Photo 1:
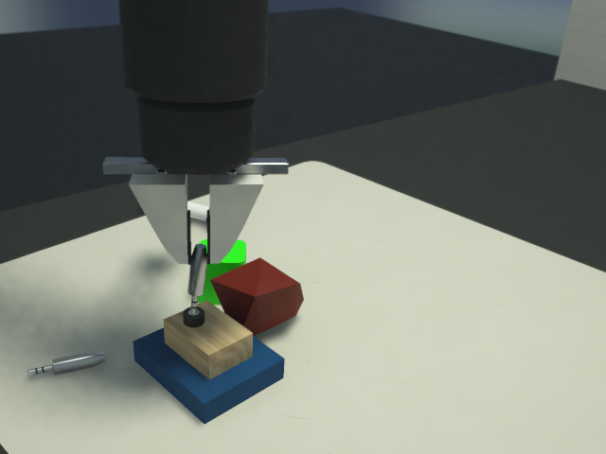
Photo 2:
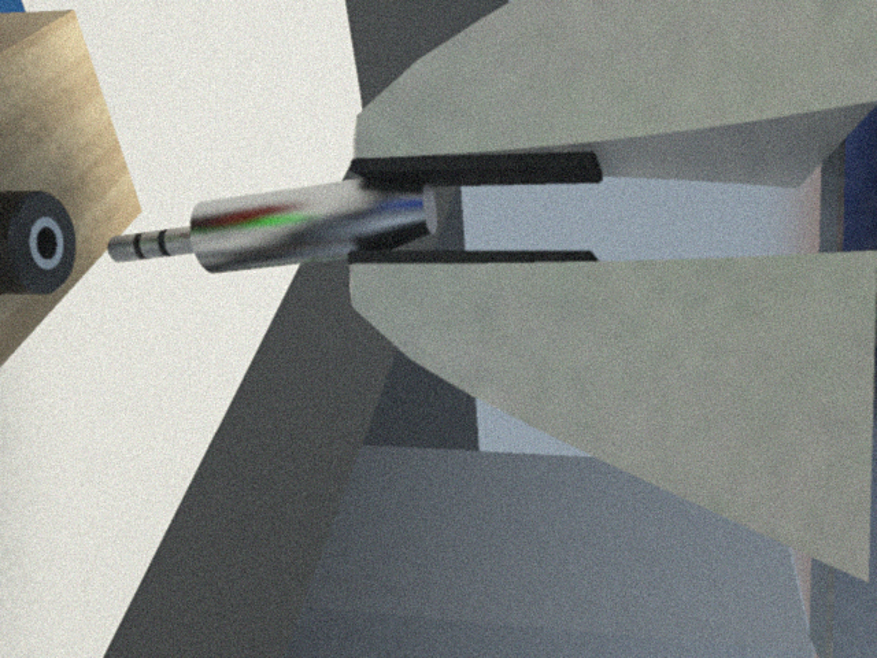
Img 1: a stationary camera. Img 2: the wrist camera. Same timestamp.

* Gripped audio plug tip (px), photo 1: [193, 313]
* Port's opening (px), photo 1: [193, 312]
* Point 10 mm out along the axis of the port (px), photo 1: [193, 298]
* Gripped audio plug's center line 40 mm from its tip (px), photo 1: [200, 250]
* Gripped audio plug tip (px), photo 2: [113, 250]
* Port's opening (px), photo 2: [46, 243]
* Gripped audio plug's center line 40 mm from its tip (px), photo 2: [406, 211]
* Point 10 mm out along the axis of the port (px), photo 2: [121, 243]
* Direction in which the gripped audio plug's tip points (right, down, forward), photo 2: [-0.96, 0.09, 0.25]
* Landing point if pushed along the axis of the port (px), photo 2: [83, 249]
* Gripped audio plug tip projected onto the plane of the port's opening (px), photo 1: [193, 319]

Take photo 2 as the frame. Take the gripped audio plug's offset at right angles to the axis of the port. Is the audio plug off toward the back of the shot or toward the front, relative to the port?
Toward the back

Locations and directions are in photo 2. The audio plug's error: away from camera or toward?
Away from the camera.

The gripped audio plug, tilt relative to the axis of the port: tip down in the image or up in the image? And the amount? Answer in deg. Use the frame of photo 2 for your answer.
Down, 6.9°

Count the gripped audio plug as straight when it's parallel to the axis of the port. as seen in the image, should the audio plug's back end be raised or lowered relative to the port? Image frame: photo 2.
it should be lowered.

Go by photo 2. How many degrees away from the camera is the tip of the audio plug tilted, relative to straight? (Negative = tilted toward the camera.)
3.4°

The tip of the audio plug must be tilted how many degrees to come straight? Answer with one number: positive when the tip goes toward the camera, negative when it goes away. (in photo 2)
+3.4°

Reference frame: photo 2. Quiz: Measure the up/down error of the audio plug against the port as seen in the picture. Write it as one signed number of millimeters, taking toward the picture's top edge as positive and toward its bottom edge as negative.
-0.8 mm

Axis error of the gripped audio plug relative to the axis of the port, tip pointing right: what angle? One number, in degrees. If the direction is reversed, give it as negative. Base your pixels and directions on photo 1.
-6.6

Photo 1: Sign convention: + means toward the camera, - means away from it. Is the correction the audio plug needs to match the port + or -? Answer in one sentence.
The correction is -.
